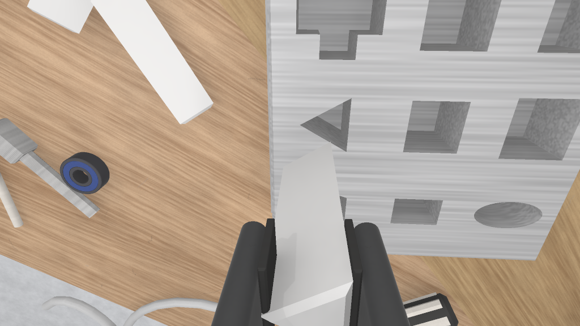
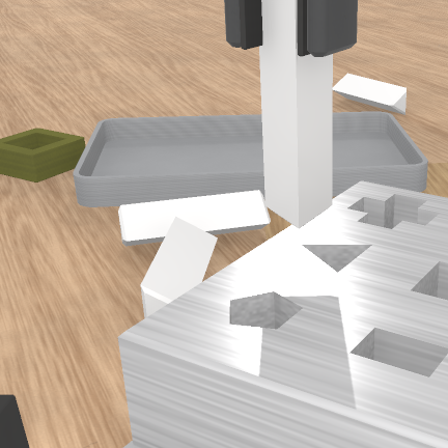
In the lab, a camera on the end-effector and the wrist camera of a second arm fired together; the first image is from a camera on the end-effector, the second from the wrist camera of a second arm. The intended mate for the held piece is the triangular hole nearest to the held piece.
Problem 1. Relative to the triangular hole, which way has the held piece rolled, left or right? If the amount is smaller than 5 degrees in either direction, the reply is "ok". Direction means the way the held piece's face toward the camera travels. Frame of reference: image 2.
ok

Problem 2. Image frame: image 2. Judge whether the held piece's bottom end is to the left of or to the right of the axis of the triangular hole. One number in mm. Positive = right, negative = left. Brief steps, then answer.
Tip at [298, 216], triangular hole at [337, 253]
Gap along the axis ≈ 13.4 mm
Pushed straight in, it lands at [299, 261]
Its miss has a component of 37.5 px left
Scale that way ≈ 3.55 px/mm
Offset = 37.5 / 3.55 = 10.6 mm
So: -10.6

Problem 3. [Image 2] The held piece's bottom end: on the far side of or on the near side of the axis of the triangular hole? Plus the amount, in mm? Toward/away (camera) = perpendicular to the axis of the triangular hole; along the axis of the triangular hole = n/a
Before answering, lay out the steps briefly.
Image 2: tip at [298, 216], triangular hole at [337, 253]
Image 1: tip at [314, 164], triangular hole at [332, 125]
Let g be the gap along the axis, d the offset away from image 2's camera, and s the offset to the right in image 2
s ≈ -10.6 mm
In image 2 it looks 9.8 mm out along the axis: 0.9 g + 0.43 d + 0.01 s = 9.8
In image 1 it looks 11.9 mm out along the axis: 0.35 g - 0.9 d - 0.26 s = 11.9
Solving: g = 13.4 mm, d = -5.0 mm
So: 5.0 mm to the near side
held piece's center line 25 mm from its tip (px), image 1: [315, 206]
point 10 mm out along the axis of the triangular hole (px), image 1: [334, 135]
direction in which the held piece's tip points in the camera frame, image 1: [0.06, -0.45, 0.89]
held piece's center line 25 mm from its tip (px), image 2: [297, 126]
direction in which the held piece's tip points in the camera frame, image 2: [-0.02, 0.90, 0.44]
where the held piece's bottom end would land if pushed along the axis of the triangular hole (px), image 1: [313, 149]
